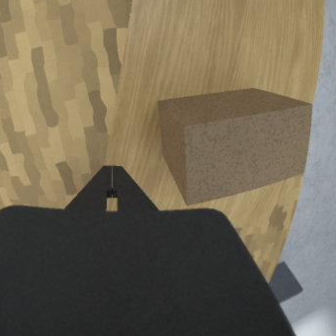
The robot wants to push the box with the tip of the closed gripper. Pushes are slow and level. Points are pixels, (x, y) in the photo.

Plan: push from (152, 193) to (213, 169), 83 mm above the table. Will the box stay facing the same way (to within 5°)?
Yes

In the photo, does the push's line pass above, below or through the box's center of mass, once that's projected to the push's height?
Through it

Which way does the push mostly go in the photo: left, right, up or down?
right
